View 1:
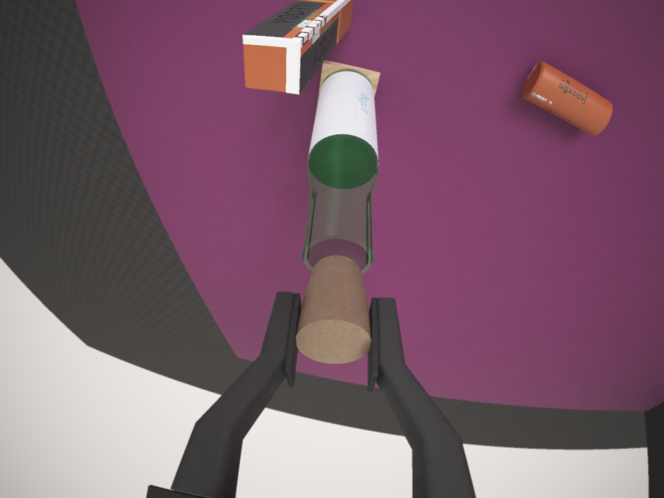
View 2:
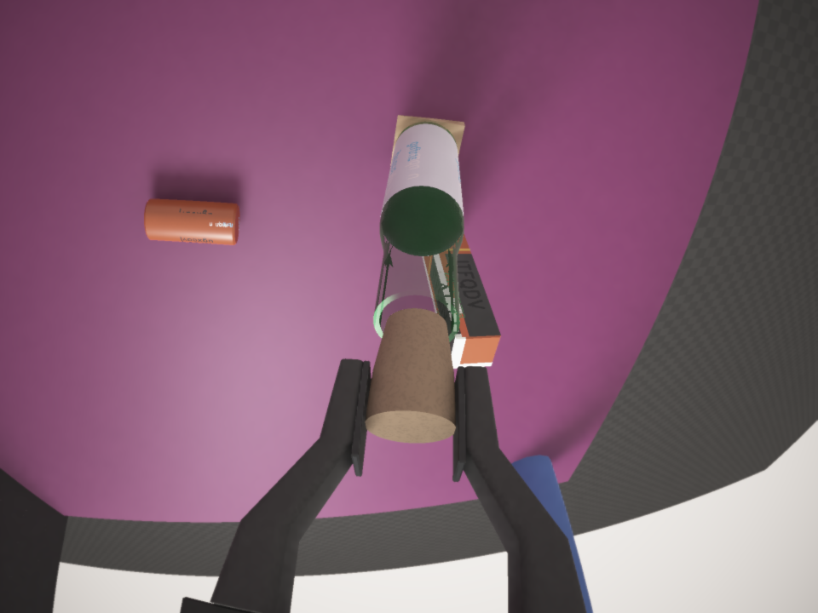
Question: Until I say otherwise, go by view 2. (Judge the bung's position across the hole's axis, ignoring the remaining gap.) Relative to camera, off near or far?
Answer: Near

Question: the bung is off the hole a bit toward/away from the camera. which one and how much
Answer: toward, 3.1 mm

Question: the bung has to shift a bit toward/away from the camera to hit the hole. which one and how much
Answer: away, 3.1 mm

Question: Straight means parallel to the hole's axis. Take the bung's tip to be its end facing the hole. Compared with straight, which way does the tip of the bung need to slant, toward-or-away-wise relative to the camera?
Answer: Away from the camera

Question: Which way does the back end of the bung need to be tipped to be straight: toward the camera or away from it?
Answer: The back end needs to be tipped toward the camera.

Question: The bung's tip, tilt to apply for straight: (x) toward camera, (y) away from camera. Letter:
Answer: y
